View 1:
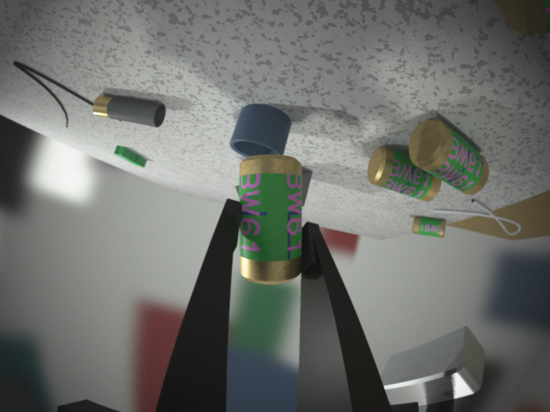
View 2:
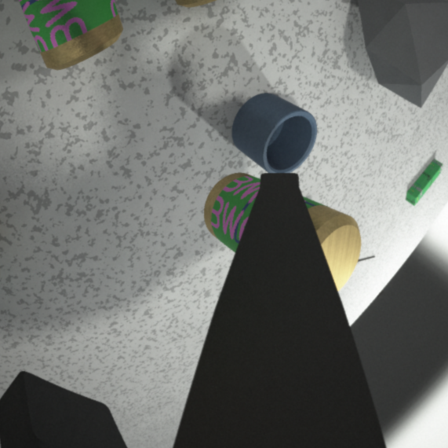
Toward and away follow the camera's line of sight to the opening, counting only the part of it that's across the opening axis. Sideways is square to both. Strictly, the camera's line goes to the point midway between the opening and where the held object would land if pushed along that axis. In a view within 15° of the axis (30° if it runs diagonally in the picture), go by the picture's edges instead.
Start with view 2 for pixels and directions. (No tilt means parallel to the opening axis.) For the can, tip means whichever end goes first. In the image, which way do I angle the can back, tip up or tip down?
Tip up

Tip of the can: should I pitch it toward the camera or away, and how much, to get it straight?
Toward, 11°

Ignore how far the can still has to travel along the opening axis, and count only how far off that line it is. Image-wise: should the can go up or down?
Up

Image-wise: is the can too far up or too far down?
Too far down

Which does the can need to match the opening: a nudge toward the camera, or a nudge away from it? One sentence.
It needs a nudge away from the camera.
